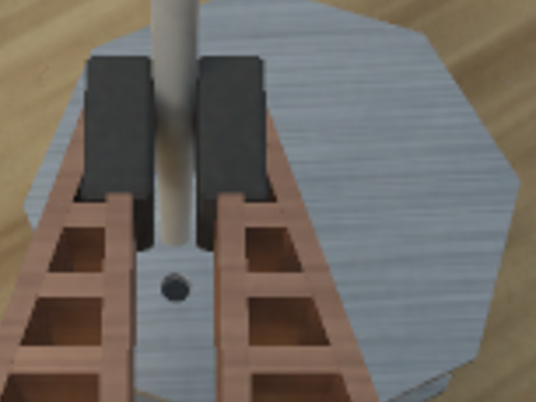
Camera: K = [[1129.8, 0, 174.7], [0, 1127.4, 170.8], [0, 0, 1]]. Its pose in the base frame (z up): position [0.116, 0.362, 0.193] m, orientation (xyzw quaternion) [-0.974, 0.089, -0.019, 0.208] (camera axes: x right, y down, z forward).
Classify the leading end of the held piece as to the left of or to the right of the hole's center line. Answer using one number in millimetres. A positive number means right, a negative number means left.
0

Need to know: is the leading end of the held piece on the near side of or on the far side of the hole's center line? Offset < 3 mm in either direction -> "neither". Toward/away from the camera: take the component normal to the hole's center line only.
neither

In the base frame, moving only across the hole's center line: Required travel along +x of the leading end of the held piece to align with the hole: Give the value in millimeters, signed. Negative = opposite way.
+1

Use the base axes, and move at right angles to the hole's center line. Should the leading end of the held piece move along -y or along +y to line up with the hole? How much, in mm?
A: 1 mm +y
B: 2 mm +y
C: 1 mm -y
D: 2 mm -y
B

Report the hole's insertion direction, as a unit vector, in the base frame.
[0.00, 0.00, -1.00]

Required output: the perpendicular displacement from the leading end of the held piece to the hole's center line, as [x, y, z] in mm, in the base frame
[0.5, 2.3, 0.0]

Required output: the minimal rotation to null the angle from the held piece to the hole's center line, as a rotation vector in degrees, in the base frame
[-1, 0, 0]
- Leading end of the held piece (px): (175, 232)
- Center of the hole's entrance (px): (175, 287)
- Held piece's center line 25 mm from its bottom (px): (175, 153)
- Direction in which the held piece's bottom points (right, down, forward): [0.00, 0.40, 0.92]
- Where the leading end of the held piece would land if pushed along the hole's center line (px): (175, 301)
